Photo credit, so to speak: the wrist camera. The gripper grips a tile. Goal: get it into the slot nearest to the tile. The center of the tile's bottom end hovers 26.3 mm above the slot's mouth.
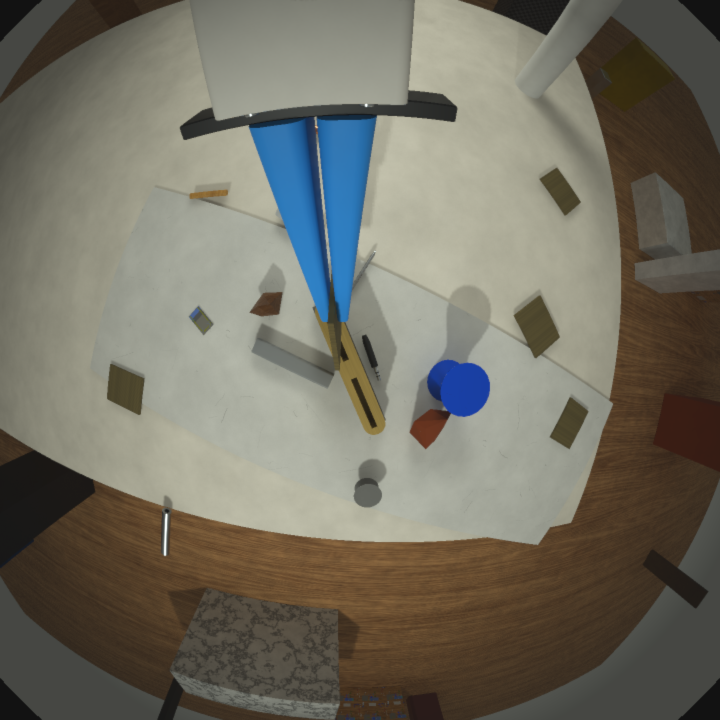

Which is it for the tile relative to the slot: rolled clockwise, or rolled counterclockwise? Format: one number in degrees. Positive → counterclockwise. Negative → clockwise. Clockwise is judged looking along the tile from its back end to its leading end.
-24
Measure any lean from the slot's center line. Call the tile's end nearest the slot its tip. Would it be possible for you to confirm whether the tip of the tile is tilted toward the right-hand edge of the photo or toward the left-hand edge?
It is tilted toward the right-hand edge.
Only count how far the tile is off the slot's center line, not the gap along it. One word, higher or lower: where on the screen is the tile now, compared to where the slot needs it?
lower
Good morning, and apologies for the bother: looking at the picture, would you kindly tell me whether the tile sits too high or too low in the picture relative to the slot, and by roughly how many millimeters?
Too low, by 6 mm
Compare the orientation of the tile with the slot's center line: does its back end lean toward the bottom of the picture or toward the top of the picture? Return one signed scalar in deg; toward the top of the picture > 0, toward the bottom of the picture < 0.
+33
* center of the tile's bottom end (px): (338, 342)
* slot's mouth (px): (335, 334)
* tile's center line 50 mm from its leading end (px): (333, 297)
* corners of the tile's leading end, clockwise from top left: (337, 317), (341, 317), (340, 370), (335, 370)
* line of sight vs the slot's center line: 1°
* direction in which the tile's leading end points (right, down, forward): [0.00, 0.46, 0.89]
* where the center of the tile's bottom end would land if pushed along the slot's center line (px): (338, 341)
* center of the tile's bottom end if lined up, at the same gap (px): (334, 334)
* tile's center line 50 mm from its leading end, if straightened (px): (337, 346)
